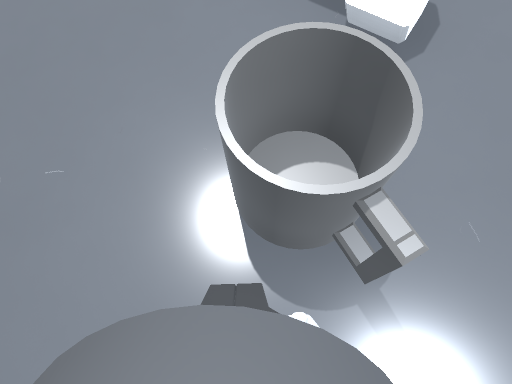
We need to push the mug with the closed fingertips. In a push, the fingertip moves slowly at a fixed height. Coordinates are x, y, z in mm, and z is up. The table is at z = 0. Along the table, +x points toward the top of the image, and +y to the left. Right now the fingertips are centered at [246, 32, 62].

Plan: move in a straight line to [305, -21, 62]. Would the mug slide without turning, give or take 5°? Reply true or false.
false

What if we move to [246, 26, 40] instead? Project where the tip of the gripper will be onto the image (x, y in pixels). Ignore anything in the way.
[255, 301]

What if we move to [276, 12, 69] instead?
[289, 211]

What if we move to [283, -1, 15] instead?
[306, 230]

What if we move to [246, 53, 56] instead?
[183, 298]

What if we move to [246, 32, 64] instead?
[236, 293]
